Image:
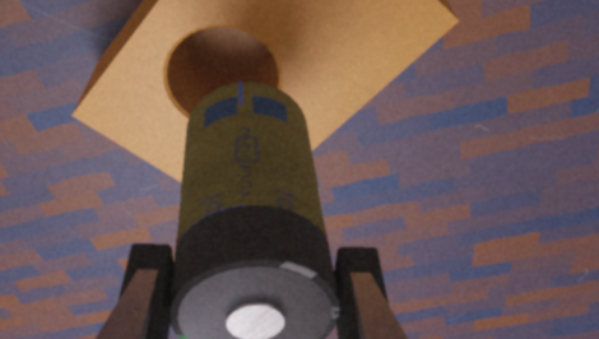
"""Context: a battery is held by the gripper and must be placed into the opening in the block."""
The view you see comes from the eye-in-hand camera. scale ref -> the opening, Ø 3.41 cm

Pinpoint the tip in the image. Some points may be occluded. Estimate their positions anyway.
(247, 134)
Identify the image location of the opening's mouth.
(222, 80)
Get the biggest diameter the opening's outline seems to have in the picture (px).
113 px
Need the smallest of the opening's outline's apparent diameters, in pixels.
98 px
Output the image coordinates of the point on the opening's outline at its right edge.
(278, 87)
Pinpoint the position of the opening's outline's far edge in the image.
(218, 127)
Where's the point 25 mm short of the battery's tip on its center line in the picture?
(249, 194)
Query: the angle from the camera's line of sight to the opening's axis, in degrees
31 degrees
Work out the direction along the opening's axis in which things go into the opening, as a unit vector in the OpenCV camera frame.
[0.02, -0.65, 0.76]
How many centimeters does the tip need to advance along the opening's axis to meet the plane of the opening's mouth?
2.47 cm
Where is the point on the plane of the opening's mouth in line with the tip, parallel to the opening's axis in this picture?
(250, 87)
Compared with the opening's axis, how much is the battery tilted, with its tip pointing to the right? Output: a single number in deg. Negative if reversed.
-4
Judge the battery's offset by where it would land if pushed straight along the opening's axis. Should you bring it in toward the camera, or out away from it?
In toward the camera
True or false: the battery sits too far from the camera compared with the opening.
True
